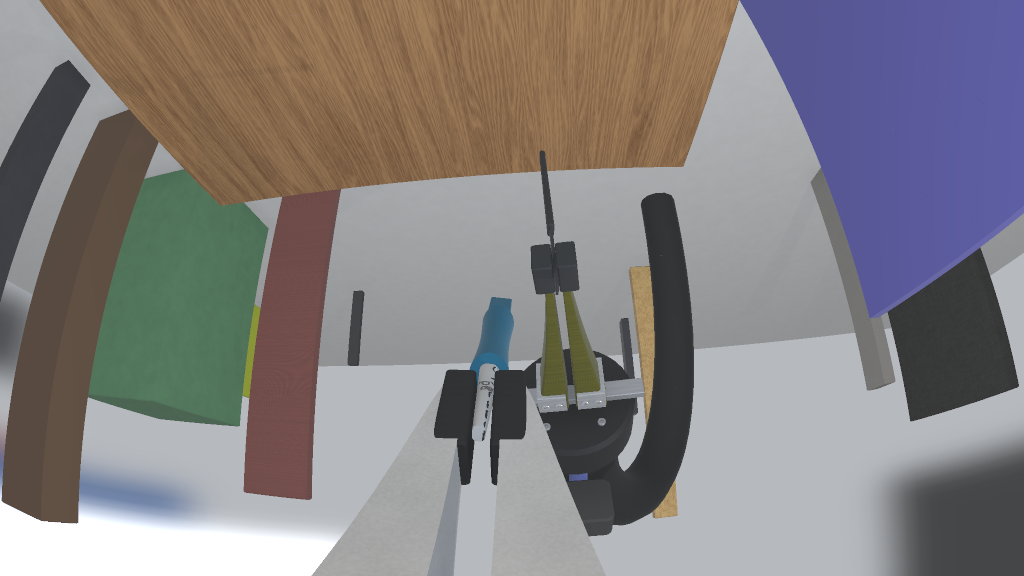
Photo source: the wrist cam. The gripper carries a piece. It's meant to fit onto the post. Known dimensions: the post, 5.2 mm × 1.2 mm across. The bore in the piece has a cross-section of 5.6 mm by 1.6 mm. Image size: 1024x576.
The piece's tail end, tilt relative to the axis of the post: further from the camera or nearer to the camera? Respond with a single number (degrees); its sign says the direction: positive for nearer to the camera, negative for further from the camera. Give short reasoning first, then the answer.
If it were straight, the piece would be seen about 40° from end-on
It's seen about 19° from end-on
Its tail end leans 40 - 19 = 21° nearer to the camera, so its leading end points further from the camera
So: 21

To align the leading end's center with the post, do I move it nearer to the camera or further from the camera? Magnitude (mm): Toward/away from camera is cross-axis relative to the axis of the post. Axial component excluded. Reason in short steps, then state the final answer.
Leading end at (500, 312), post at (557, 290)
Gap along the axis ≈ 9.5 mm
Pushed straight on, it lands at (500, 297)
Its miss has a component of 5.0 px further from the camera
Scale that way ≈ 1.89 px/mm
Offset = 5.0 / 1.89 = 2.6 mm
So: 2.6 mm nearer

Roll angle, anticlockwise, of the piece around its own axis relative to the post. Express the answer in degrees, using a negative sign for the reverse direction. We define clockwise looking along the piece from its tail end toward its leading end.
-6
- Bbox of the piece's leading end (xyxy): [488, 296, 512, 327]
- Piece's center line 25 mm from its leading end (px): (496, 334)
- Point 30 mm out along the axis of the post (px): (562, 340)
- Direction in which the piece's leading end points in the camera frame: [0.03, -0.28, 0.96]
